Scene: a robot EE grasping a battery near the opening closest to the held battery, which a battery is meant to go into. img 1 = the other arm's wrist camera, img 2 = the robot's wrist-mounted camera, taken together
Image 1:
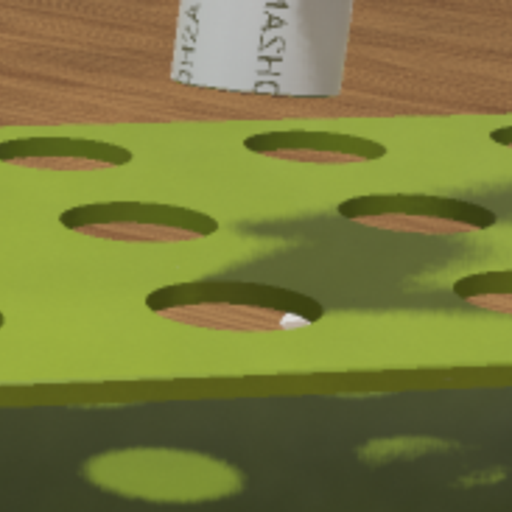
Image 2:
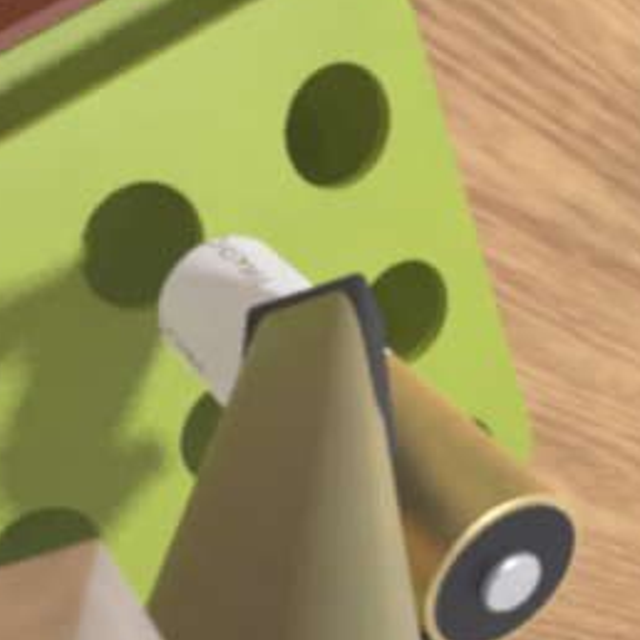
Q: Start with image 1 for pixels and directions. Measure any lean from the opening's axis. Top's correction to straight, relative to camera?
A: 7.6° toward the camera.
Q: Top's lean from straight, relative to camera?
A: 7.6° away from the camera.
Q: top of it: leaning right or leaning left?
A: right
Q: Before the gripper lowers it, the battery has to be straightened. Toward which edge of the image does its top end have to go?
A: Left
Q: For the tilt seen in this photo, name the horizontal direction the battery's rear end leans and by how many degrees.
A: Right, 2.5°
